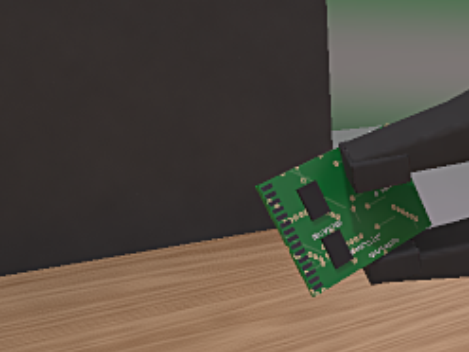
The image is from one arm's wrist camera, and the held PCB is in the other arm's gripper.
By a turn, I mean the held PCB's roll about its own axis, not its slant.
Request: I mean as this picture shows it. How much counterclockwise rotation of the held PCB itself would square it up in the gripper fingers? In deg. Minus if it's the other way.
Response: -29

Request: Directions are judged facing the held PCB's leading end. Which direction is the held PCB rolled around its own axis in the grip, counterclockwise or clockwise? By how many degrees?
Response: counterclockwise, 29 deg

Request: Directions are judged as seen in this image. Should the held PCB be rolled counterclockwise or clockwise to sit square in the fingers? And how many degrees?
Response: clockwise, 29 deg
